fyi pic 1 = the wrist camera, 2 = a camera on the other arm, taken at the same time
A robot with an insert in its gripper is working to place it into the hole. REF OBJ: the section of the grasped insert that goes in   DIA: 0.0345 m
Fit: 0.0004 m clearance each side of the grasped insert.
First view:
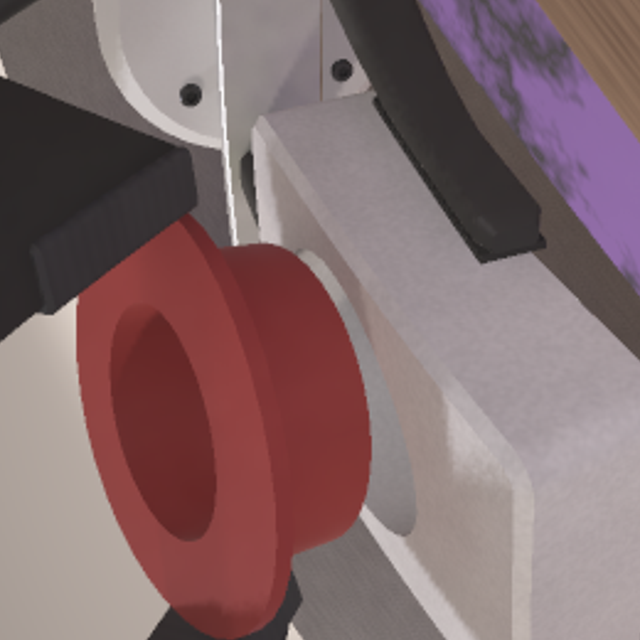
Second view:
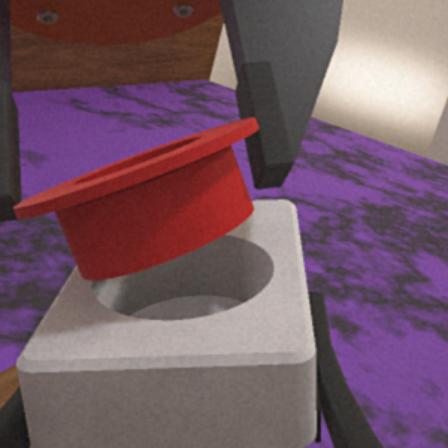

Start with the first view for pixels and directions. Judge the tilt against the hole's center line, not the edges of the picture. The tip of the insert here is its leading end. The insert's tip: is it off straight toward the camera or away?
Away, by 20°.
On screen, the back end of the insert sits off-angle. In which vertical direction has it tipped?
Up
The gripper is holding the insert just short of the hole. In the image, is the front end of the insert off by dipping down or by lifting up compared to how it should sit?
down
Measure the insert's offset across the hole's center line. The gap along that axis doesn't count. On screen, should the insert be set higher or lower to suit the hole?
lower
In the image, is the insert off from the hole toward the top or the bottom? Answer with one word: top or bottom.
top
